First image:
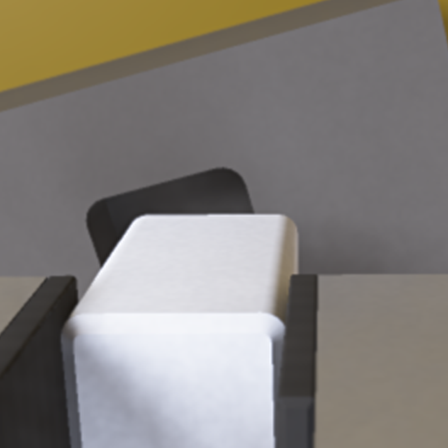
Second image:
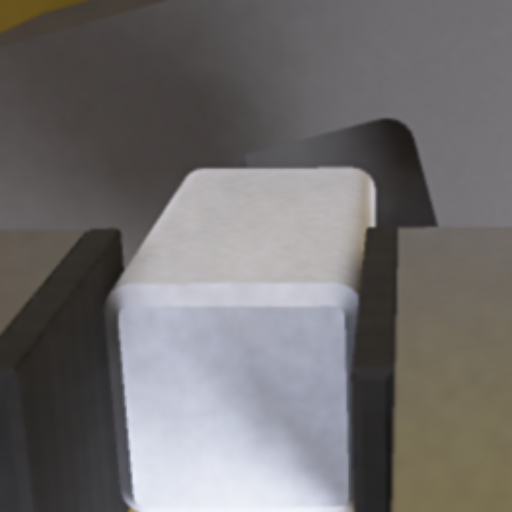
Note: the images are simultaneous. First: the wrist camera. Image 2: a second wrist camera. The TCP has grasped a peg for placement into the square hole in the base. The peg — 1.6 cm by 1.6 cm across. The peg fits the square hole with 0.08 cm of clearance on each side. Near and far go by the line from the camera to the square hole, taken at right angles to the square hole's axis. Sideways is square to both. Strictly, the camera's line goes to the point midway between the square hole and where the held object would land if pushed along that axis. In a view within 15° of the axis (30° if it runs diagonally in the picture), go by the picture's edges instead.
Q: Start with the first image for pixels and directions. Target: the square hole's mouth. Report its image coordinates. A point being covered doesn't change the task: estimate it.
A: (183, 262)
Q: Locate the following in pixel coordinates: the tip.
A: (217, 292)
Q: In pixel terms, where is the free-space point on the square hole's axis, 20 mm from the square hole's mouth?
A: (156, 323)
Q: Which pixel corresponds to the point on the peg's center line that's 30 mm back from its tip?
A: (179, 417)
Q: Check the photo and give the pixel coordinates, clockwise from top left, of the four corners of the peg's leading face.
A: (142, 224), (286, 223), (288, 358), (151, 358)
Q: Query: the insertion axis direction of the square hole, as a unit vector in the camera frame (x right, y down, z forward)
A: [0.01, -0.34, 0.94]
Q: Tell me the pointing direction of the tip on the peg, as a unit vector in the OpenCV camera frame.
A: [0.01, -0.34, 0.94]
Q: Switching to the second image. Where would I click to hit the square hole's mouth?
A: (340, 225)
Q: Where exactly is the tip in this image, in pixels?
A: (282, 256)
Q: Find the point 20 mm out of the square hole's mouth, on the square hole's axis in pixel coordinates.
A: (328, 297)
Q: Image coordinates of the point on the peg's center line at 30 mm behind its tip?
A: (239, 400)
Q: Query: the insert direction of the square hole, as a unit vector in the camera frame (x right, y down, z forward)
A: [0.01, -0.34, 0.94]
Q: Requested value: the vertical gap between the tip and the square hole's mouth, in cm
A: 1.00 cm
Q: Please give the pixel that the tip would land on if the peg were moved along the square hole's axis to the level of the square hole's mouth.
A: (292, 223)
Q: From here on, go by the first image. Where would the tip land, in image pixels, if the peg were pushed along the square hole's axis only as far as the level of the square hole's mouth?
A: (225, 264)
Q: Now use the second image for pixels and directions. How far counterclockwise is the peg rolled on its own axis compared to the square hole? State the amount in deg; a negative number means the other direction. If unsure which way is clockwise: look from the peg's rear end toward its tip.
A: -15
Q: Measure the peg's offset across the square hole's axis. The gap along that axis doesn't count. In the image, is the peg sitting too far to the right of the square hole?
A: No
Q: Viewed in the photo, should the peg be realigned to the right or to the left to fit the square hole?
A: Right
